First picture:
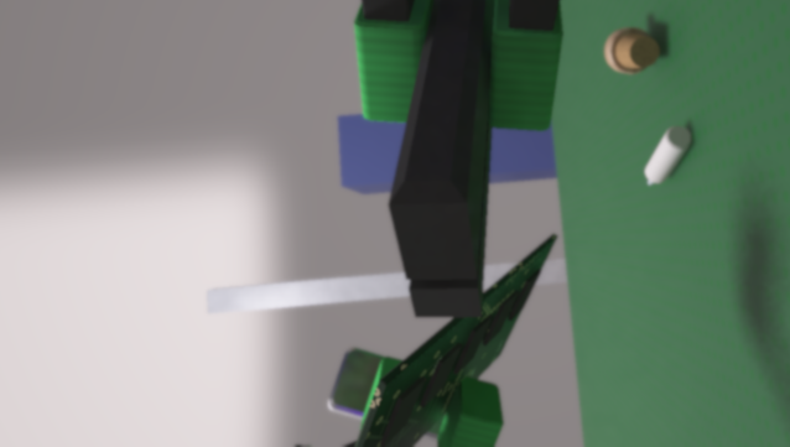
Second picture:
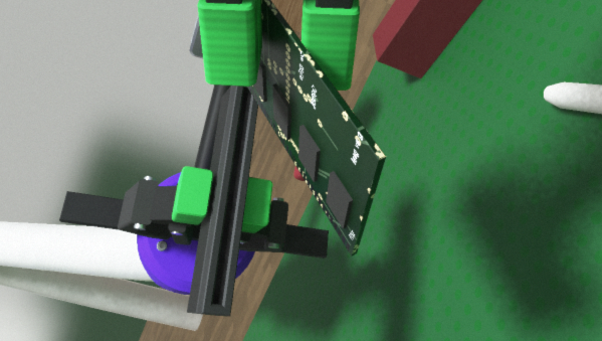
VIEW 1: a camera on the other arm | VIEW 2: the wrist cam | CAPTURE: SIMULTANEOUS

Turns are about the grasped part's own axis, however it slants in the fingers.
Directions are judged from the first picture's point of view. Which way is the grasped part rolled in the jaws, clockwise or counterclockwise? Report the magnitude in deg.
clockwise, 31 degrees
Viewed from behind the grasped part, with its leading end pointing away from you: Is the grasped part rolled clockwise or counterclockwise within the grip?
counterclockwise
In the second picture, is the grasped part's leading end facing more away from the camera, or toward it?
away
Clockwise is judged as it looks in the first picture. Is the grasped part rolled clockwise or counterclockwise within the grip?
clockwise
